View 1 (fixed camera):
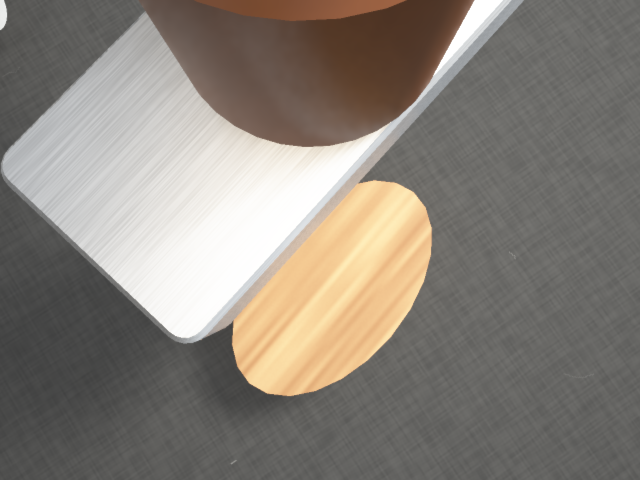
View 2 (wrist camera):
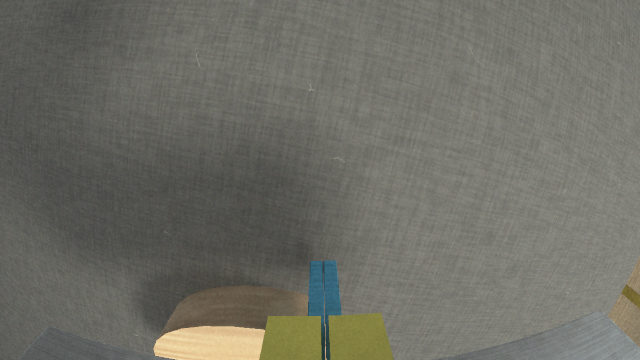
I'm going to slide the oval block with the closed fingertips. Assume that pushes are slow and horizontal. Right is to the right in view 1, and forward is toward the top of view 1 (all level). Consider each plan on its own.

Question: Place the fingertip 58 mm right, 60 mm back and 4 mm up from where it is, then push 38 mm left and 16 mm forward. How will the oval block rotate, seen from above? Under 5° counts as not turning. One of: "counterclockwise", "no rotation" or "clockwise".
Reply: counterclockwise

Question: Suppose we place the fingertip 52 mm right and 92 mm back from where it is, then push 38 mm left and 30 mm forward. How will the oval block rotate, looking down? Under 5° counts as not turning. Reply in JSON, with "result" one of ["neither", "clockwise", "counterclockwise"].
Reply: {"result": "neither"}

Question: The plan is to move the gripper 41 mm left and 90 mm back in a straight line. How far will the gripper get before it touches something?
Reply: About 24 mm

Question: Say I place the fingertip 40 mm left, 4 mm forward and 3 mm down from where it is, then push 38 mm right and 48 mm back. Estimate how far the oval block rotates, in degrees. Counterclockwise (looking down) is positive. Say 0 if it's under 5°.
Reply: 0

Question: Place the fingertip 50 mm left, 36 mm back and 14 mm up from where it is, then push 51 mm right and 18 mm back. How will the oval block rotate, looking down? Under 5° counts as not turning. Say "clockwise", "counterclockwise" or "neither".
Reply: neither
